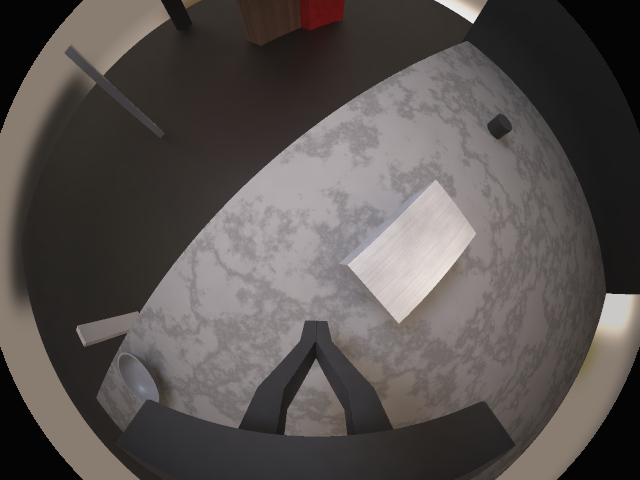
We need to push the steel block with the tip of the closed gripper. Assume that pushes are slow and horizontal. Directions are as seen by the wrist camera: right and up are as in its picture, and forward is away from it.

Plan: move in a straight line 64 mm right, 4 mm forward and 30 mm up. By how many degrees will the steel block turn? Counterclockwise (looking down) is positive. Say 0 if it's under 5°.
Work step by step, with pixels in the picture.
The push goes from (316, 329) to (397, 288).
In the picture, it goes mostly right.
The center of mass is at (407, 249). Projected to the push's height, it's at (416, 248).
The push's line passes below the center of mass.
Pushing right, below the center of mass, turns it counterclockwise.
Answer: 11

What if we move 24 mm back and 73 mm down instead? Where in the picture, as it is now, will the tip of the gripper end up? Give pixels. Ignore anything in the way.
(316, 416)
